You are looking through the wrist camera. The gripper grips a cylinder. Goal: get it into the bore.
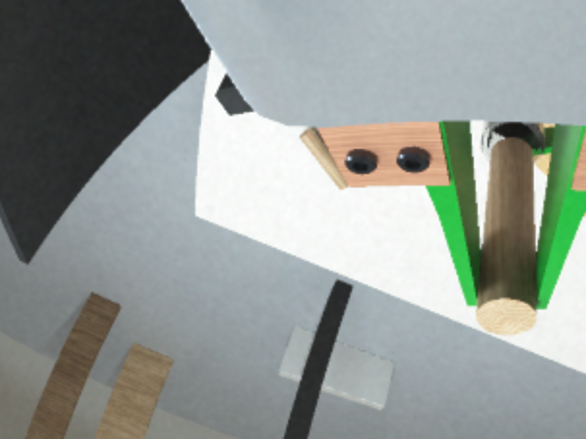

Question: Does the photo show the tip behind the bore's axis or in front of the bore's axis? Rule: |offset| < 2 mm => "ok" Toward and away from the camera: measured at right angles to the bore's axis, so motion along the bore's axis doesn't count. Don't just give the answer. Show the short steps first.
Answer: Tip at [511, 155], bore at [512, 145]
Gap along the axis ≈ 0.3 mm
Pushed straight in, it lands at [511, 154]
Its miss has a component of 9.2 px away from the viewer
Scale that way ≈ 1.91 px/mm
Offset = 9.2 / 1.91 = 4.8 mm
Answer: Behind
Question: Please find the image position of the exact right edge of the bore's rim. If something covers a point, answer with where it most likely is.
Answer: [538, 146]
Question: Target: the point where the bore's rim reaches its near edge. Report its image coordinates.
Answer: [513, 124]
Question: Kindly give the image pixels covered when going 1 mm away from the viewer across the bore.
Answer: 1.9
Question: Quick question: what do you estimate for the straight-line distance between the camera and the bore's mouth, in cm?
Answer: 19.9 cm
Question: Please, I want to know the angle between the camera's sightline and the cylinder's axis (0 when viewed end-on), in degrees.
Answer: 33°
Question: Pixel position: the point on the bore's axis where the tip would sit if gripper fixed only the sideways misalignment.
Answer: [512, 146]
